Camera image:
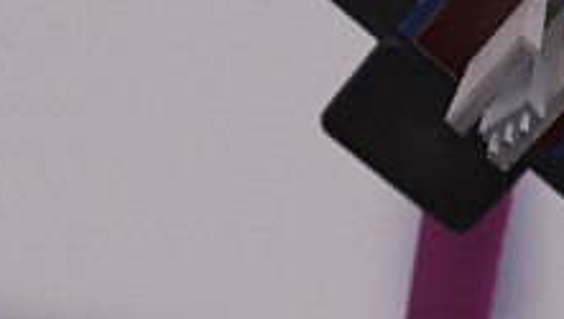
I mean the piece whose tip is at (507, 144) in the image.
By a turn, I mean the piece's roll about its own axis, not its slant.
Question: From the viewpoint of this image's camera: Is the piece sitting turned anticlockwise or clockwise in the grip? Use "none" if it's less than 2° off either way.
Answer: clockwise
